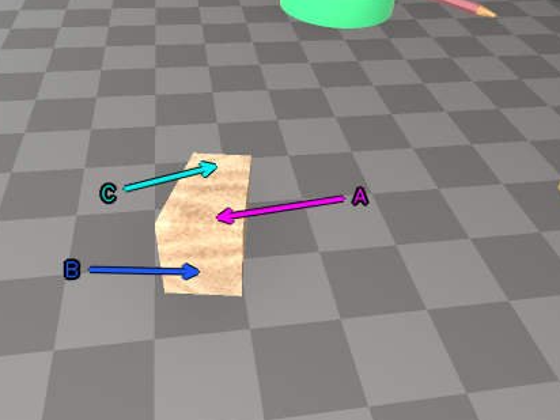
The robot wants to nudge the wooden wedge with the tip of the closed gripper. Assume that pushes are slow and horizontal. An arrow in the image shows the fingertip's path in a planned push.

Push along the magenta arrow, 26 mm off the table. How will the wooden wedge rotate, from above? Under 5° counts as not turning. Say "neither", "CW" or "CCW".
CW
